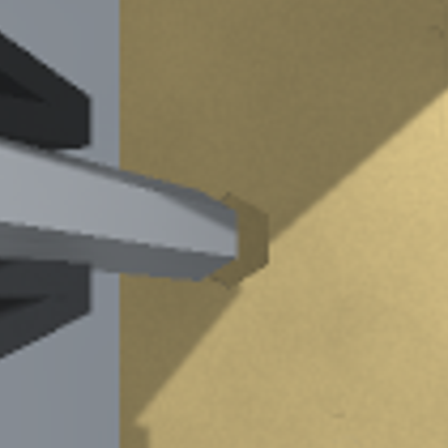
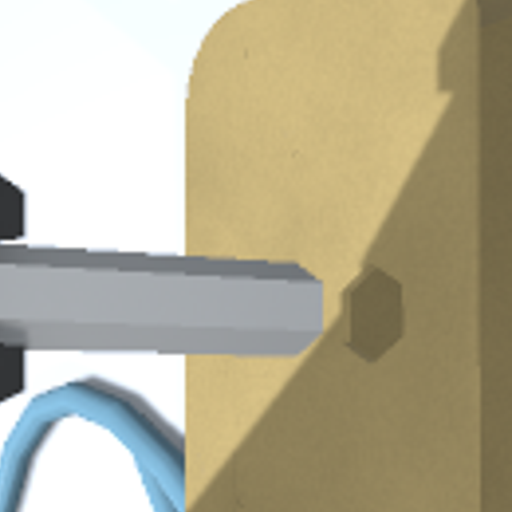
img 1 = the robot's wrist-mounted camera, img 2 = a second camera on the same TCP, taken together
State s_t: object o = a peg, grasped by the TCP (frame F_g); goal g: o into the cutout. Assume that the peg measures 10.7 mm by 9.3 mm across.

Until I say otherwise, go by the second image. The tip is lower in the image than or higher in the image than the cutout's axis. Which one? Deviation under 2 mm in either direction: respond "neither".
neither
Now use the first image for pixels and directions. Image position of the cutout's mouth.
x=229, y=240
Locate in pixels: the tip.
x=199, y=235
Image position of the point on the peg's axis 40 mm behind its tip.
x=47, y=208
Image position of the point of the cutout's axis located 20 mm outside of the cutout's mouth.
x=170, y=229
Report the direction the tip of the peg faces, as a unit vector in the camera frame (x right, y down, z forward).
[0.44, 0.01, 0.90]
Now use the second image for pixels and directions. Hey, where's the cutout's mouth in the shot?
x=370, y=314
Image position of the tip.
x=296, y=309
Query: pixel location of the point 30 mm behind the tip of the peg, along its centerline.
x=64, y=299
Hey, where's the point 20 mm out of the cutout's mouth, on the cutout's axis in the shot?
x=231, y=307
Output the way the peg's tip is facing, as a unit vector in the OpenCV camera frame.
[0.90, 0.01, 0.44]
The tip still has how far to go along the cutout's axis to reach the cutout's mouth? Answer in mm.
10.9 mm
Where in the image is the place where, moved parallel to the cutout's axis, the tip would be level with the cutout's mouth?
x=370, y=313
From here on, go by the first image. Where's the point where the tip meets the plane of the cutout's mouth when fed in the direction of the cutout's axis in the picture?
x=230, y=241
